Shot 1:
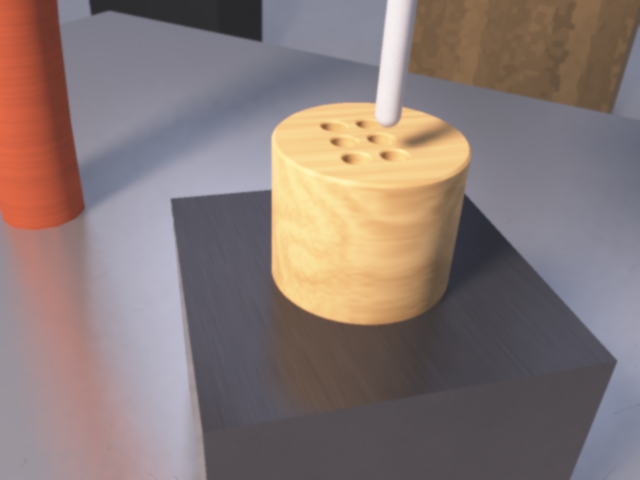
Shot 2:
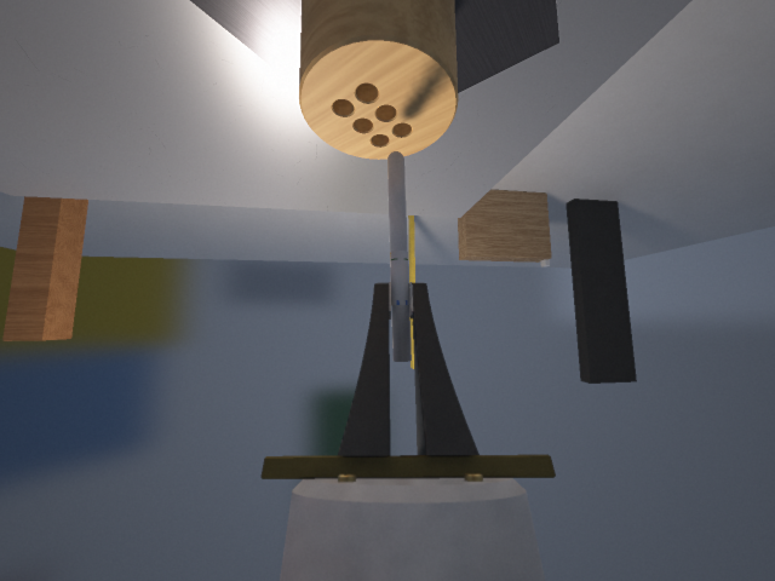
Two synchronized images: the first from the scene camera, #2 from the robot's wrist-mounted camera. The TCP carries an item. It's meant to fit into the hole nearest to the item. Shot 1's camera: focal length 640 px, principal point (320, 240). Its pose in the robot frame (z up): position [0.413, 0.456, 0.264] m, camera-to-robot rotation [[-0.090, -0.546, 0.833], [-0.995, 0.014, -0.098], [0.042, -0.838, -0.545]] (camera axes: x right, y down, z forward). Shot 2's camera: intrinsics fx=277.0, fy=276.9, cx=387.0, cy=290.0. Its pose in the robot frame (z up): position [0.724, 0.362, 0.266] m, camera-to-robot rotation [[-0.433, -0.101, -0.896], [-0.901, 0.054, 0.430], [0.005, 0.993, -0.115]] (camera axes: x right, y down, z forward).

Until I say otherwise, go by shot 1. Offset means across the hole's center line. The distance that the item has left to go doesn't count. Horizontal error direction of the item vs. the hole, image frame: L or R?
L
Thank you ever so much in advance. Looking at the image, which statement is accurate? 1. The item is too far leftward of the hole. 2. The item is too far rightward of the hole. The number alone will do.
1
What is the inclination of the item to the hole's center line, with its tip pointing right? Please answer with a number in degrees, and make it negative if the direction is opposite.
-1
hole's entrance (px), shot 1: (394, 155)
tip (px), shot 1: (386, 126)
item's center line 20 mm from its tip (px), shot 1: (394, 66)
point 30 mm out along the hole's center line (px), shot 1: (404, 67)
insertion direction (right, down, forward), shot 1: [-0.04, 0.84, 0.54]
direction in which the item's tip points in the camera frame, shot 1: [-0.06, 0.83, 0.56]
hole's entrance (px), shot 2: (402, 130)
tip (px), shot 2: (395, 152)
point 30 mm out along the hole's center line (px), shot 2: (402, 188)
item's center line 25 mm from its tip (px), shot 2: (397, 201)
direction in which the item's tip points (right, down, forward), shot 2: [-0.03, -0.99, 0.10]
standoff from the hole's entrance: 10.4 mm
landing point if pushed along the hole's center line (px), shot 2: (395, 133)
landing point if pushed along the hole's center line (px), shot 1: (383, 155)
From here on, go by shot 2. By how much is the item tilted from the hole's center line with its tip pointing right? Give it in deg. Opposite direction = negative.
-1
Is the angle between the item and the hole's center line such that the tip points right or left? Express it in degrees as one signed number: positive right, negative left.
-1
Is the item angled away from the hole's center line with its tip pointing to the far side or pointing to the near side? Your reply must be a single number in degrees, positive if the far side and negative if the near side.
-1
